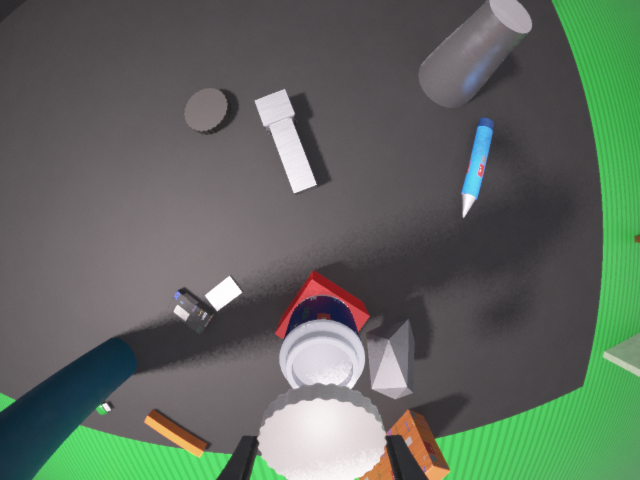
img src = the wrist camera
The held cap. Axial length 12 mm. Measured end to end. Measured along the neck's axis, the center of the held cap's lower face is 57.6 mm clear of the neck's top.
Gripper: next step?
It's lined up and straight, so push it straight on.
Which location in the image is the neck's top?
(322, 370)
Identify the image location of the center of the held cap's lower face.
(321, 430)
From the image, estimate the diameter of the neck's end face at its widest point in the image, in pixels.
72 px
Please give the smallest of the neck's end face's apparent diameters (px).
61 px
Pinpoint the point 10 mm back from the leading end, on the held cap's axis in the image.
(322, 445)
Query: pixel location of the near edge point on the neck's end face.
(322, 338)
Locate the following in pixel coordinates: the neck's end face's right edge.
(358, 370)
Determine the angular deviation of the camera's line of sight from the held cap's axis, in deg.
41°
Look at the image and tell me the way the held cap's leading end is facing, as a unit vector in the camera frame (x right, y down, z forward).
[-0.01, -0.08, 1.00]
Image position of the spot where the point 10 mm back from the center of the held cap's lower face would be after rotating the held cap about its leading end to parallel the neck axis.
(322, 445)
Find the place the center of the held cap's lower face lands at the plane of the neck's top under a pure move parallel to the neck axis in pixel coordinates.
(321, 370)
